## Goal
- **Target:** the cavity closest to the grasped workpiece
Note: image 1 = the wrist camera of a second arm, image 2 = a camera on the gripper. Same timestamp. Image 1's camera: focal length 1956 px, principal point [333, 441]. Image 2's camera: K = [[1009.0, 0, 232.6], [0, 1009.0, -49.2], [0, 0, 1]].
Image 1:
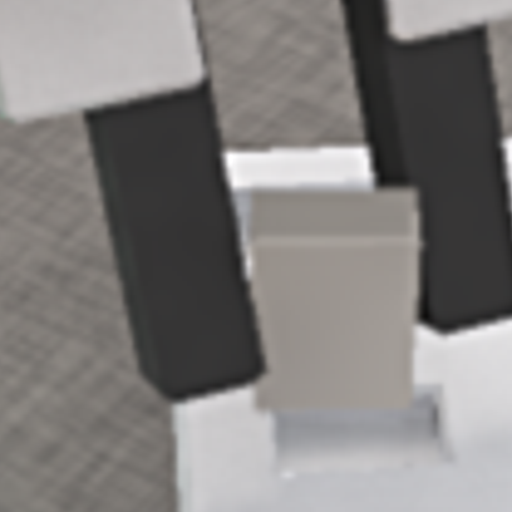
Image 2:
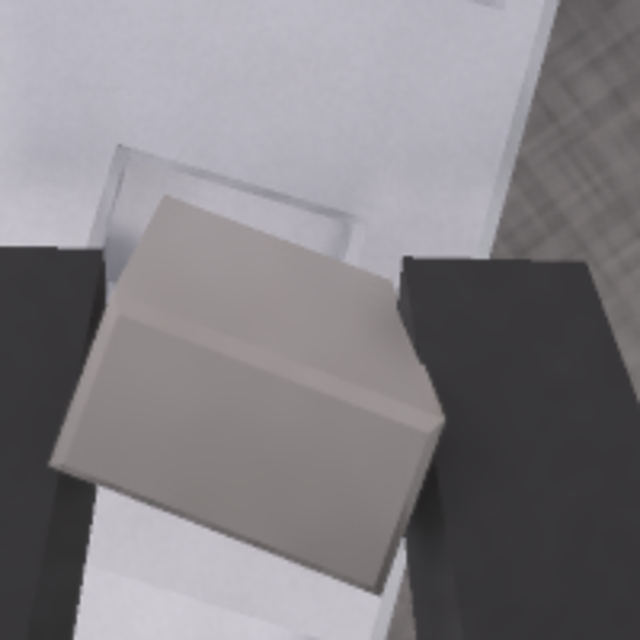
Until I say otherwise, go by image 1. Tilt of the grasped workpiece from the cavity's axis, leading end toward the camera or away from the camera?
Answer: toward

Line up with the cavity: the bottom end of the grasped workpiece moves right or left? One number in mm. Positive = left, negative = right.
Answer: -3

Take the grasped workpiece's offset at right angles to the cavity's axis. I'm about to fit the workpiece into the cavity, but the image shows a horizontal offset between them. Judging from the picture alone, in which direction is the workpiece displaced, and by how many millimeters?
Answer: Left, 3 mm.

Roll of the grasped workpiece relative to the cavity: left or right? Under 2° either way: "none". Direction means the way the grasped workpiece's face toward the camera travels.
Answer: left

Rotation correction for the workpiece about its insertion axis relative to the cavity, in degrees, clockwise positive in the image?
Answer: -4

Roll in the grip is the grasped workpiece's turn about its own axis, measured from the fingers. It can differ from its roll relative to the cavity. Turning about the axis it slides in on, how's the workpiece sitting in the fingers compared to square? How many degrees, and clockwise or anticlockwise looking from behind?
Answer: 19 degrees clockwise

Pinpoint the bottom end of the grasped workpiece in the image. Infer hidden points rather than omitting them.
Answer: [332, 385]

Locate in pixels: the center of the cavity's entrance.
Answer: [357, 428]

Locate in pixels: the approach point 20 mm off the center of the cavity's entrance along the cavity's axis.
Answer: [359, 319]

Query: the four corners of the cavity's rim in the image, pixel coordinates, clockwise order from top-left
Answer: [270, 398], [435, 388], [447, 458], [277, 468]

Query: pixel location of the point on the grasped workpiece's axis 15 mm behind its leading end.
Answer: [333, 298]

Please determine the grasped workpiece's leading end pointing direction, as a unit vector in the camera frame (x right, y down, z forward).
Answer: [-0.01, 0.71, 0.70]

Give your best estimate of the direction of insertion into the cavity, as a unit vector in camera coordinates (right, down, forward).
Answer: [0.00, 0.68, 0.73]

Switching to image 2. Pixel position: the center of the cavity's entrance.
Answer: [219, 259]

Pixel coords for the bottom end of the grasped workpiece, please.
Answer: [255, 294]

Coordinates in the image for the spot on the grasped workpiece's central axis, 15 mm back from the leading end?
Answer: [251, 359]

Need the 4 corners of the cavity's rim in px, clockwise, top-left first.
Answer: [124, 157], [355, 227], [316, 363], [84, 292]

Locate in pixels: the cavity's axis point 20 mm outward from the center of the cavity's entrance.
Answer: [209, 323]

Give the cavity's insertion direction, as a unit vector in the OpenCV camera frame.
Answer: [0.02, 0.07, 1.00]

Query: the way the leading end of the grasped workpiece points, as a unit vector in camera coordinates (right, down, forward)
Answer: [0.04, 0.03, 1.00]

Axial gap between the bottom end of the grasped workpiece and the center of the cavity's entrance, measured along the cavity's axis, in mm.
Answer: 8 mm

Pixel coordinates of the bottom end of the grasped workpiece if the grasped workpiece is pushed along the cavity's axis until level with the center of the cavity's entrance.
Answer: [255, 269]

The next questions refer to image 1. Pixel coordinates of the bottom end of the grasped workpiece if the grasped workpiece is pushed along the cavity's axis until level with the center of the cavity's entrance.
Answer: [332, 430]
